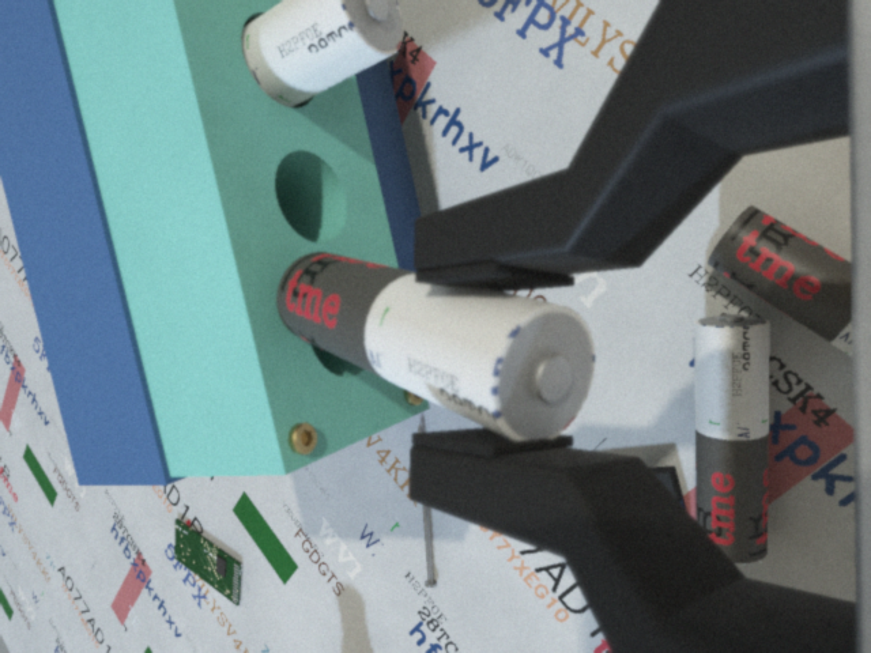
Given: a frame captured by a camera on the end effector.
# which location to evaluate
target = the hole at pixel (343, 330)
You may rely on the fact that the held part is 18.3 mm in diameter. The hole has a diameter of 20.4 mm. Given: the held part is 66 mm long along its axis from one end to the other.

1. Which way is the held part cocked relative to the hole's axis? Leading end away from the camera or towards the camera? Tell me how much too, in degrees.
19.9° away
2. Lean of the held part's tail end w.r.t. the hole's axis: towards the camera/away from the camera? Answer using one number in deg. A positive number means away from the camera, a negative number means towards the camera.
-19.9
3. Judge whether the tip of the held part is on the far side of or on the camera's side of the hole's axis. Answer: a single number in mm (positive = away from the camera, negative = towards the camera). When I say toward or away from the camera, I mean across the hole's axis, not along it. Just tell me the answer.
-8.6
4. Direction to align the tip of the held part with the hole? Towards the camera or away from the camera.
Away
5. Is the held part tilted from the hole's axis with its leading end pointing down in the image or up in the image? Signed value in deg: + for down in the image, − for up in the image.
-15.8
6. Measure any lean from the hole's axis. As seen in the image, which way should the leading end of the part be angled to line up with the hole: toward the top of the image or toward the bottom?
bottom
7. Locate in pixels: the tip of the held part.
(318, 296)
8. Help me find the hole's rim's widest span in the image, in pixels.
93
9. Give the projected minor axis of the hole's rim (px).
66
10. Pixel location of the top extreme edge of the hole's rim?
(332, 284)
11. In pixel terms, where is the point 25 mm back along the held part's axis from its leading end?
(382, 318)
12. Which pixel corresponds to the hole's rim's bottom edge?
(353, 375)
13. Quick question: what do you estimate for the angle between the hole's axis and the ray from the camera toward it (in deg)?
45.5
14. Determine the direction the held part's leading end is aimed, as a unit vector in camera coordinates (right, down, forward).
[-0.58, -0.19, 0.79]
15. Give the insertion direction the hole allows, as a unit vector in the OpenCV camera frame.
[-0.79, 0.15, 0.60]
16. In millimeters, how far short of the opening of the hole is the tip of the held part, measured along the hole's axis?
3.8 mm
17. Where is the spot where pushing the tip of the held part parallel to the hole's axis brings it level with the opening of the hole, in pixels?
(305, 299)
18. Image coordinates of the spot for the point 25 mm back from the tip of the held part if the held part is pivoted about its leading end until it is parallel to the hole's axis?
(412, 272)
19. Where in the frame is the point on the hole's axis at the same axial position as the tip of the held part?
(355, 328)
